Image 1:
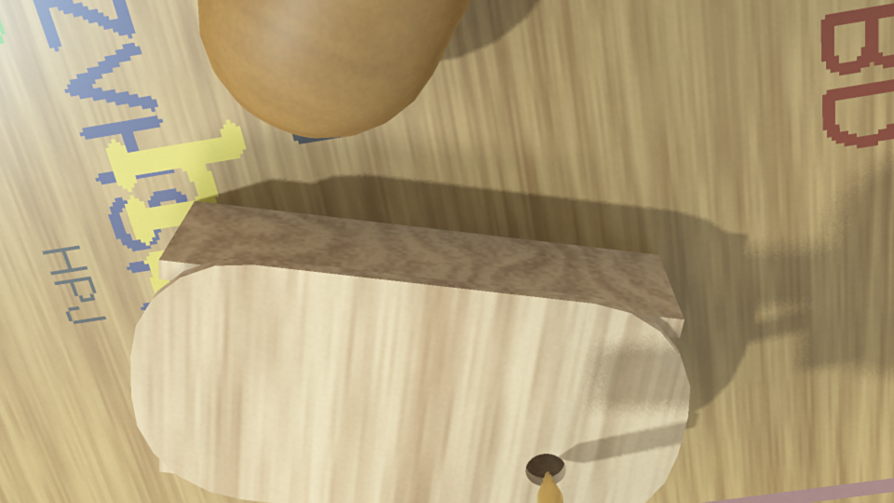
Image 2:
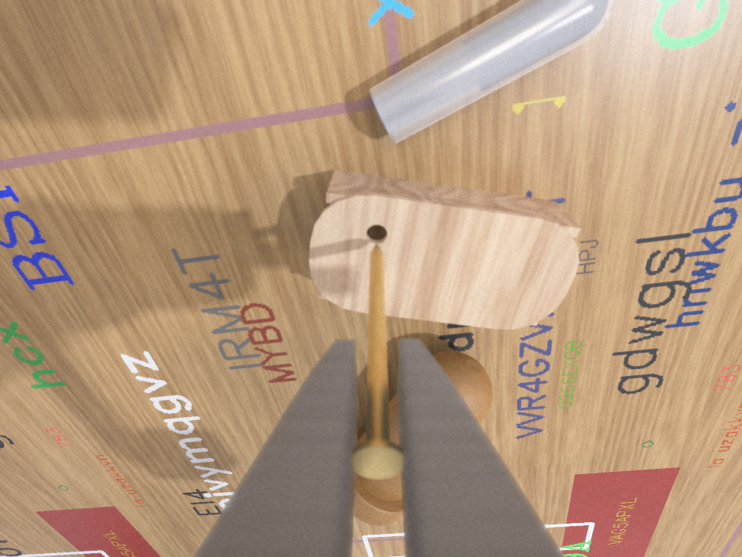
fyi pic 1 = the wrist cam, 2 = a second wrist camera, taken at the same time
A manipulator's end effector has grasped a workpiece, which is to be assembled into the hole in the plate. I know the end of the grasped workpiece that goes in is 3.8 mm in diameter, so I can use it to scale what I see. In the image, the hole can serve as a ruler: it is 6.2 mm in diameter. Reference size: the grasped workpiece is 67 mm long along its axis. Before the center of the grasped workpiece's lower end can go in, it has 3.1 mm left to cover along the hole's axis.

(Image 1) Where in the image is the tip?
[547, 473]
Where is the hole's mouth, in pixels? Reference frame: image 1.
[545, 470]
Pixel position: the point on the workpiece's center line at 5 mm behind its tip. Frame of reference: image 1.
[549, 494]
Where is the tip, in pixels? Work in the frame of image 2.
[376, 244]
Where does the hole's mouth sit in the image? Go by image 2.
[376, 234]
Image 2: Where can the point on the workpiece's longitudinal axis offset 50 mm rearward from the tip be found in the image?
[377, 375]
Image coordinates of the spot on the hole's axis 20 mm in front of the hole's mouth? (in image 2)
[375, 270]
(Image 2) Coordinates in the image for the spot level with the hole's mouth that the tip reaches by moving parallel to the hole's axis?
[376, 240]
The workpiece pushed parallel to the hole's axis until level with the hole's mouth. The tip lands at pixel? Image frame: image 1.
[546, 460]
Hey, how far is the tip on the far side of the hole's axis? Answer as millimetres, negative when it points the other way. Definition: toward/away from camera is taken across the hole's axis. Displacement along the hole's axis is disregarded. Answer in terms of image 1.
-2
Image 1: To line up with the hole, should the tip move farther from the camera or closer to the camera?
Farther
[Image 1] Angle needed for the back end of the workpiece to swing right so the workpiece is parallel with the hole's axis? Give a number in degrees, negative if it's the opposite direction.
1
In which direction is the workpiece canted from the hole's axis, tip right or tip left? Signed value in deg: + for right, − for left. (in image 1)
1
